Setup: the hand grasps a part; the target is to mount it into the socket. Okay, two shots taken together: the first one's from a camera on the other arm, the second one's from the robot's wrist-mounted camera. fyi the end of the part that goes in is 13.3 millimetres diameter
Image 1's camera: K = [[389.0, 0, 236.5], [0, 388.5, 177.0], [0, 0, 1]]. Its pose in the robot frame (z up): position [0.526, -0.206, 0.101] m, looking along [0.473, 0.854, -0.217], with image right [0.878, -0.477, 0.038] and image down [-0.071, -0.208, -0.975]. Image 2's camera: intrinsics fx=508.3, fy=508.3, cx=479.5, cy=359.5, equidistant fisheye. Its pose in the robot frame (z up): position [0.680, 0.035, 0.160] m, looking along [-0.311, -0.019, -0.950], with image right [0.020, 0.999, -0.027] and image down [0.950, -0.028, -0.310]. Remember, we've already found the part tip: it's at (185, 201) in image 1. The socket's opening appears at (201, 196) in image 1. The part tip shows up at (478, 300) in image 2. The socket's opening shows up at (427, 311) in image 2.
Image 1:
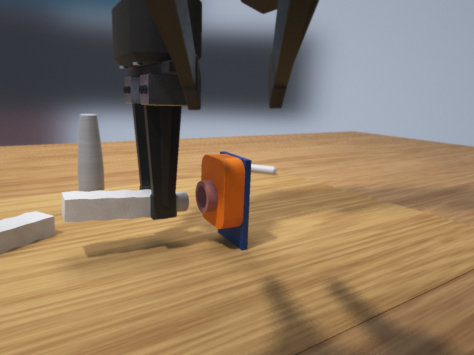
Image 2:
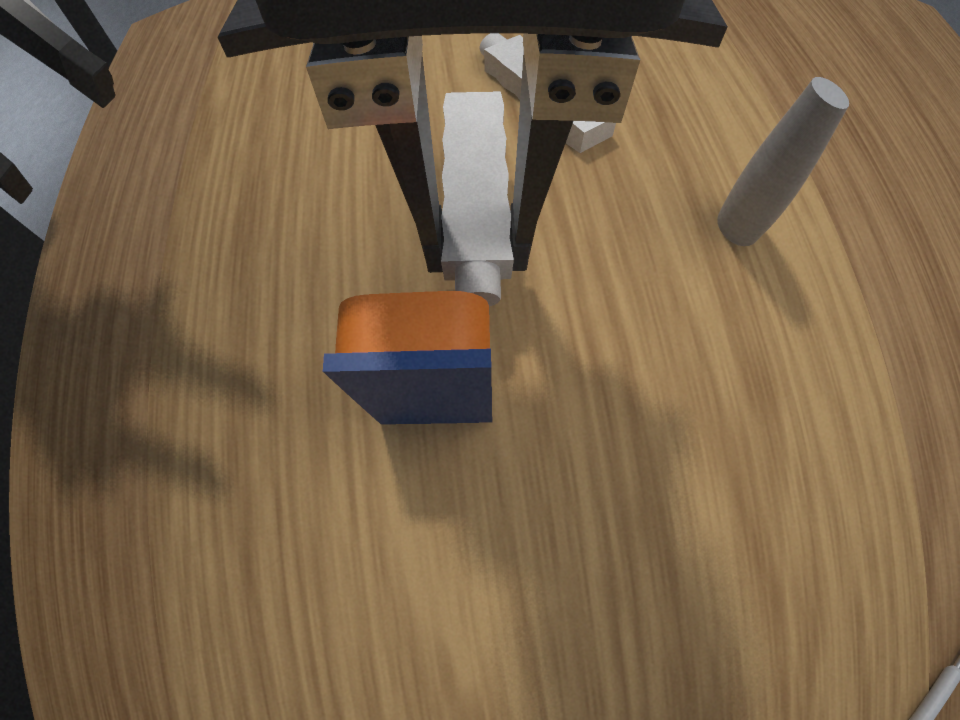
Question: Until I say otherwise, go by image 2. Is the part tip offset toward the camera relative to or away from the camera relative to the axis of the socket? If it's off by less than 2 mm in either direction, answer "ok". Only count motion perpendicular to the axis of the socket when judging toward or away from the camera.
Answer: Away
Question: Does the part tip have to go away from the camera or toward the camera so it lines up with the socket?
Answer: Toward
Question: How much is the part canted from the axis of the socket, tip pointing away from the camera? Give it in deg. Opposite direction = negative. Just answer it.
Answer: 4
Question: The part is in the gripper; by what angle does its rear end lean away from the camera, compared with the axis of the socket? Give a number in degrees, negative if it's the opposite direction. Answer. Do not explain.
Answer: -4
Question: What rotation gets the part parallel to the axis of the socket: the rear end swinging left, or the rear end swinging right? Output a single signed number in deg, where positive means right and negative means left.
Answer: 0
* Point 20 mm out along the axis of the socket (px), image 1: (172, 199)
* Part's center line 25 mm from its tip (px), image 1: (149, 203)
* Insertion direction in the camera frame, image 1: [0.88, -0.07, 0.47]
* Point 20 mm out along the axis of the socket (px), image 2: (428, 248)
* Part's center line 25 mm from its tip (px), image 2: (476, 224)
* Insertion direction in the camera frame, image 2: [0.02, 0.95, -0.31]
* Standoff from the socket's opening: 5.7 mm
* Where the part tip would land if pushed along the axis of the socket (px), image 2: (478, 318)
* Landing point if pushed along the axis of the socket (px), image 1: (193, 200)
